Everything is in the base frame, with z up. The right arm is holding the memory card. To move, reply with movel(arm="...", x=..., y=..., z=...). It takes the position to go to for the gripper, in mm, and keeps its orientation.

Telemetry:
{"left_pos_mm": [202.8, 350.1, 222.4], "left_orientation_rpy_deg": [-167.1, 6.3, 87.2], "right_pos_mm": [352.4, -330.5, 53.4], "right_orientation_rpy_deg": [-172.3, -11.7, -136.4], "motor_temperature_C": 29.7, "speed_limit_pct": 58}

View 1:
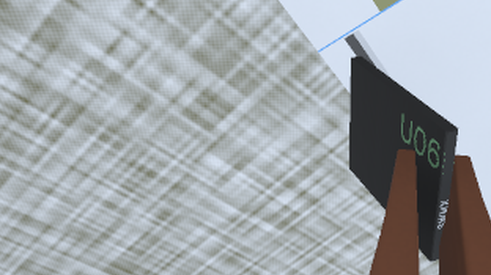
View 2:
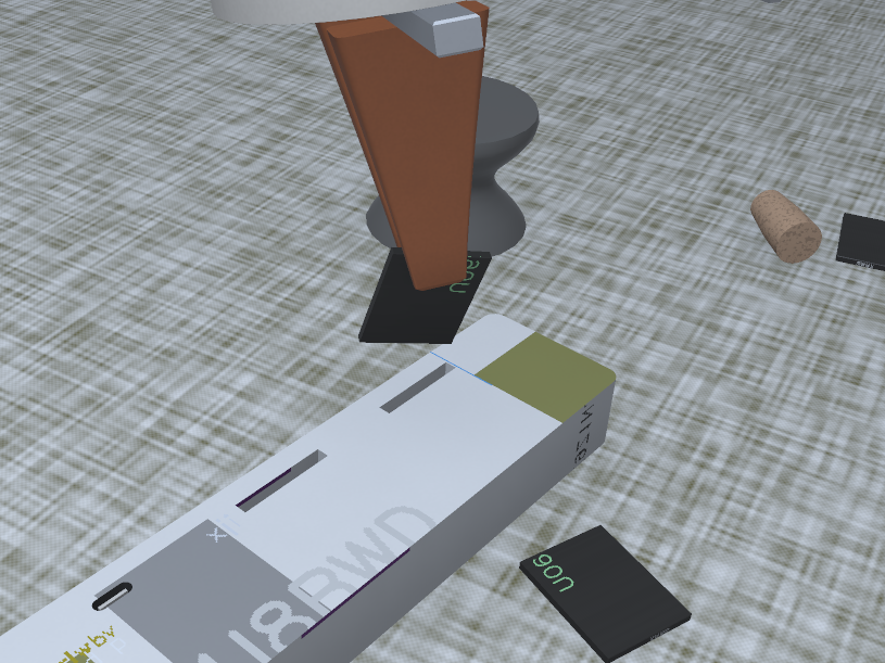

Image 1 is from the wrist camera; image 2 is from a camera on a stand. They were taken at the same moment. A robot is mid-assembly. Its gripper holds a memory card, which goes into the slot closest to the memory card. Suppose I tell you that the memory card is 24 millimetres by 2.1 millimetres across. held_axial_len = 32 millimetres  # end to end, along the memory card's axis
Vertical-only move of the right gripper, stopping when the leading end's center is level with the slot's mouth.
movel(arm="right", x=352.4, y=-330.5, z=43.9)

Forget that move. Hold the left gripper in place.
movel(arm="left", x=202.8, y=350.1, z=222.4)
